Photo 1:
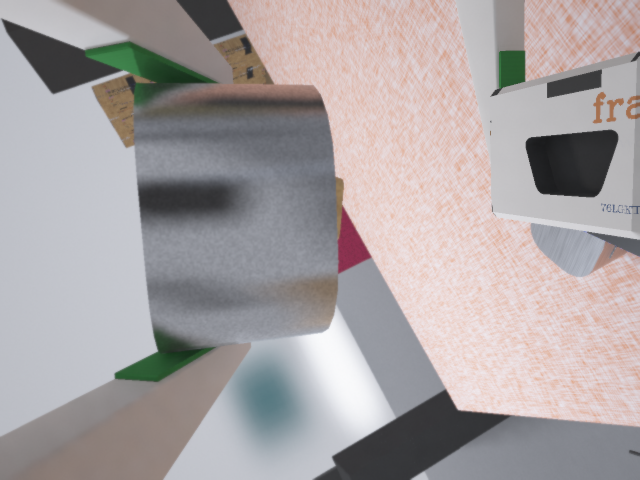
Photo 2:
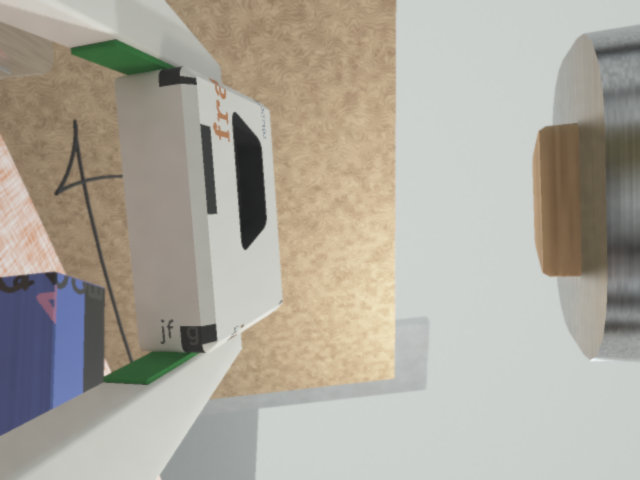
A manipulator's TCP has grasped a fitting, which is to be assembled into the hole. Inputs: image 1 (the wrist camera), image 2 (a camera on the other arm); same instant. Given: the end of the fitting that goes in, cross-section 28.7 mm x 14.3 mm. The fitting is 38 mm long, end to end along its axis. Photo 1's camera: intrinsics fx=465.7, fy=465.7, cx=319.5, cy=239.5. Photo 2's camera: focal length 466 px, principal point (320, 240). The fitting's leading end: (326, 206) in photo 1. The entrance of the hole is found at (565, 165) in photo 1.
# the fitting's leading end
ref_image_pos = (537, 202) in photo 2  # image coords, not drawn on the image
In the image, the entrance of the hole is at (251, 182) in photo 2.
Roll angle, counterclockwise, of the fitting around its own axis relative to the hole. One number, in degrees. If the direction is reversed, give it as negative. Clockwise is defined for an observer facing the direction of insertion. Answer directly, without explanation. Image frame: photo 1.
1
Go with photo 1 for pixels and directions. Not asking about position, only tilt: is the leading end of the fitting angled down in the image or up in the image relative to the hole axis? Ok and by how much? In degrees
Down, 3 degrees
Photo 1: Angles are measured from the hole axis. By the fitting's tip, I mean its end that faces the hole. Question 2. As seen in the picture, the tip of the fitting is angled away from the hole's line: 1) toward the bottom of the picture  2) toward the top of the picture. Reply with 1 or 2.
1
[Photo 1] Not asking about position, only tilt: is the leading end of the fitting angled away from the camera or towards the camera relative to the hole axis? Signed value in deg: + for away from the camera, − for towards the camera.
0
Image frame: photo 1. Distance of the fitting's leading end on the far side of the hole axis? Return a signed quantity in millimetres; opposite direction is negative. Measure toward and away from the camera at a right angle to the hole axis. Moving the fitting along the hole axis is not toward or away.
8.6
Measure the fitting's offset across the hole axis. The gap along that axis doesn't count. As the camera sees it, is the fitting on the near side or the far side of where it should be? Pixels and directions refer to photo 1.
the far side
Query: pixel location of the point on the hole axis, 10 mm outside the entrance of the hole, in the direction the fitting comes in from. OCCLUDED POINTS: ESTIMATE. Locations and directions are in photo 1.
(531, 168)
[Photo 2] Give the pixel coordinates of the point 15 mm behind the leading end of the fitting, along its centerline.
(622, 197)
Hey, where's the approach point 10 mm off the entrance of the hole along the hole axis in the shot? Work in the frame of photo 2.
(293, 179)
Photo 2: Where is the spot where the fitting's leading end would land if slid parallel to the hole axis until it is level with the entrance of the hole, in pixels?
(262, 217)
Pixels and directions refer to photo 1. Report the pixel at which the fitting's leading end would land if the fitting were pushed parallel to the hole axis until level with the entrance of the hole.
(542, 183)
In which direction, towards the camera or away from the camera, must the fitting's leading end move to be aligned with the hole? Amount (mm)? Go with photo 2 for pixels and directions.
Towards, 4.6 mm
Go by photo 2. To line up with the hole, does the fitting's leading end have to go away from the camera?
No
